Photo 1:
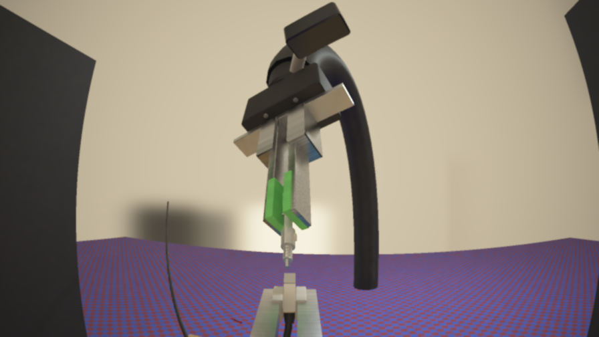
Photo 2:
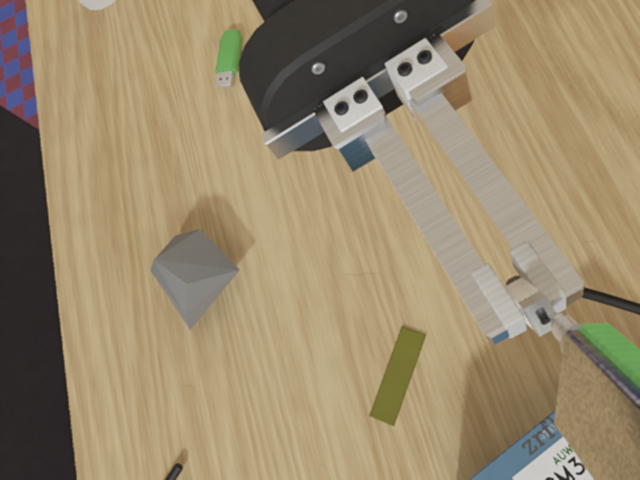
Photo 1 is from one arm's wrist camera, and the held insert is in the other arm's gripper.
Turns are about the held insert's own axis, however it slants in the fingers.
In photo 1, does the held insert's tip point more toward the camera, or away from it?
toward

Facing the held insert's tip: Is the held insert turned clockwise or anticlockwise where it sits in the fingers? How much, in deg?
clockwise, 24 deg
